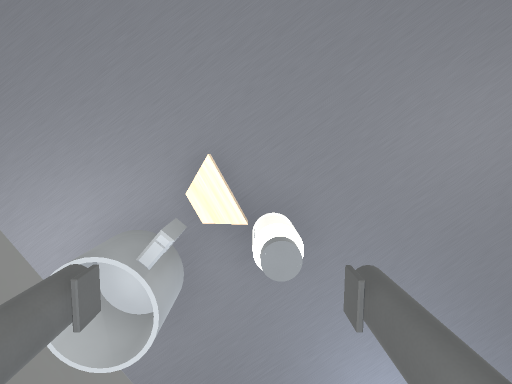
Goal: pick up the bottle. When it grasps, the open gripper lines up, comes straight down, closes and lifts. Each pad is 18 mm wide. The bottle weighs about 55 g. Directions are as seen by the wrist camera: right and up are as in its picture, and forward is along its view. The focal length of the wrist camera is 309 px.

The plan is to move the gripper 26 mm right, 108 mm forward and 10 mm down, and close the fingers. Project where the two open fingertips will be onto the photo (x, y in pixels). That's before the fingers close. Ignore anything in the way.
[211, 254] and [336, 254]

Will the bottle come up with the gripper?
Yes.

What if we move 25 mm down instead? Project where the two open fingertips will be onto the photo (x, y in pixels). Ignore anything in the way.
[100, 355] and [344, 355]

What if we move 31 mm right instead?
[185, 287] and [427, 288]
